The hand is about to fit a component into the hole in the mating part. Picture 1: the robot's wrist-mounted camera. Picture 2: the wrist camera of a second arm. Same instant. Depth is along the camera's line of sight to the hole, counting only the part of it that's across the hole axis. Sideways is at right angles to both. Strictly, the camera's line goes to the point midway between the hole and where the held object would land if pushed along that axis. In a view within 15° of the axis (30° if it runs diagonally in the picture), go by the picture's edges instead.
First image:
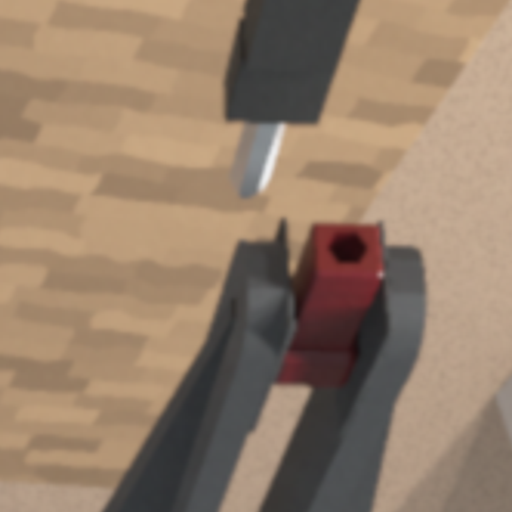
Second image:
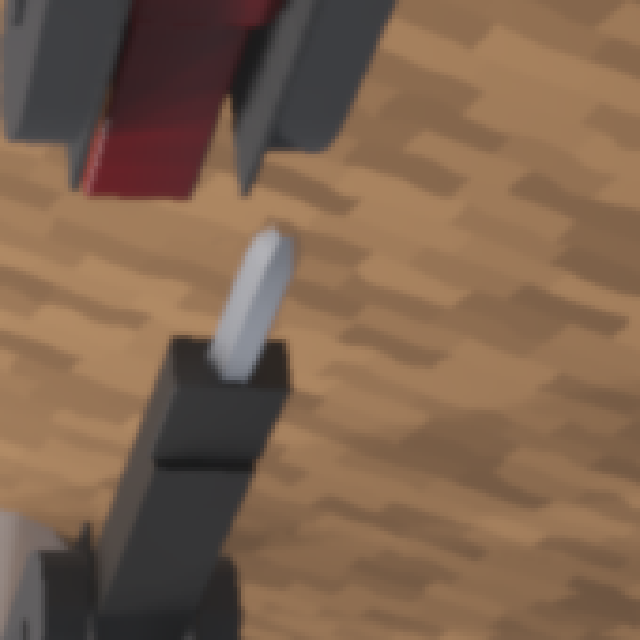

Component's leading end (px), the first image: (244, 192)
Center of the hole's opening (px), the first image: (347, 247)
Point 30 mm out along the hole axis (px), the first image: (418, 72)
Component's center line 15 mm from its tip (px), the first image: (270, 104)
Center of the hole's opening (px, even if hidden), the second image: (134, 164)
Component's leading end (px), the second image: (285, 229)
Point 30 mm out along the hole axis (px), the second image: (54, 430)
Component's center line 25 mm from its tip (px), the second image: (200, 439)
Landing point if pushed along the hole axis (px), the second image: (315, 154)
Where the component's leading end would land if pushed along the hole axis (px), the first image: (232, 231)
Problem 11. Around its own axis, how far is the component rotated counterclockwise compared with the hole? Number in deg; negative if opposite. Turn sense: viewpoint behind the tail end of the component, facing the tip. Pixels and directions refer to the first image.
0
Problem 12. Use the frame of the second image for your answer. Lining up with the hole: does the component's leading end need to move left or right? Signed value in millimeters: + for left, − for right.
12
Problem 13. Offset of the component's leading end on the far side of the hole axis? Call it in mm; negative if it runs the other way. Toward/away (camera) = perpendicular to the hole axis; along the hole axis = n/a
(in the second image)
6
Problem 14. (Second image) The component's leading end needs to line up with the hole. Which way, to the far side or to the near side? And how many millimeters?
Near side, 6 mm
